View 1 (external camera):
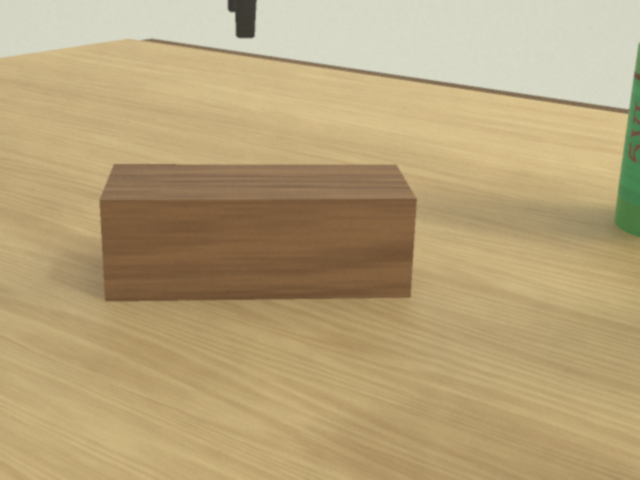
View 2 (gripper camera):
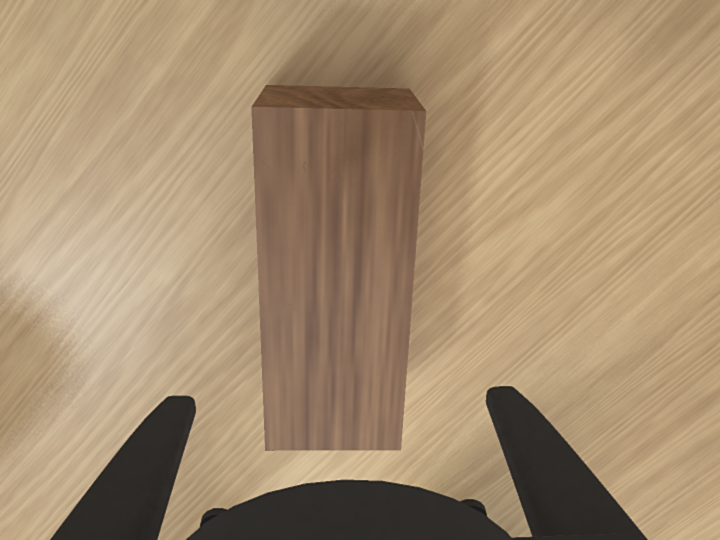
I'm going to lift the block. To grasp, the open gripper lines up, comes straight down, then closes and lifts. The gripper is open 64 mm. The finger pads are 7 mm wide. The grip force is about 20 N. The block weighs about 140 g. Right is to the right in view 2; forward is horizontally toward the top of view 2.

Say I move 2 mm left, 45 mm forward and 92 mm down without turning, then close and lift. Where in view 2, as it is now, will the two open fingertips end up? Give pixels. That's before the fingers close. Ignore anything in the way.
(232, 117) and (429, 114)

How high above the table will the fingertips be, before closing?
11 mm

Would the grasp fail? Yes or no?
No
